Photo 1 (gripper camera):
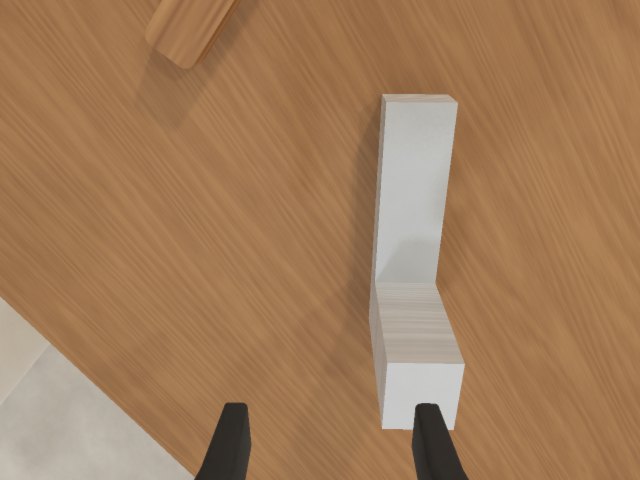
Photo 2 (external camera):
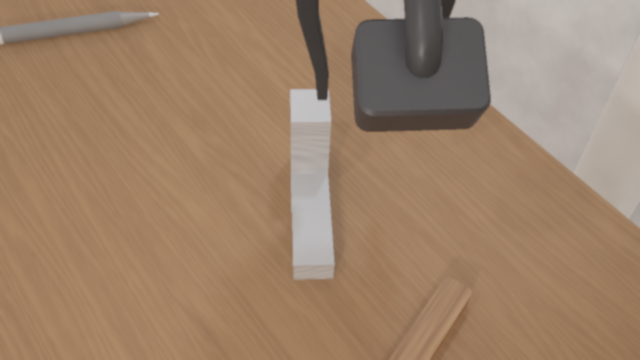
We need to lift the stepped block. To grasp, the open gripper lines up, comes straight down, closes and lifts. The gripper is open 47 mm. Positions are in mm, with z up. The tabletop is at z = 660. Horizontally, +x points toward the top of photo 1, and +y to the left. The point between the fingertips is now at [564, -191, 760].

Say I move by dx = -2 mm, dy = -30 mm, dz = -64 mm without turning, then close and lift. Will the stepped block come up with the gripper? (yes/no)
yes

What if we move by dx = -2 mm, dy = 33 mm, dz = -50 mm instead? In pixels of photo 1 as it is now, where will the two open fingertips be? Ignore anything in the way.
[183, 326] and [306, 326]

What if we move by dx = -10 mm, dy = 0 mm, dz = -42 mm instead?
[267, 357] and [393, 358]
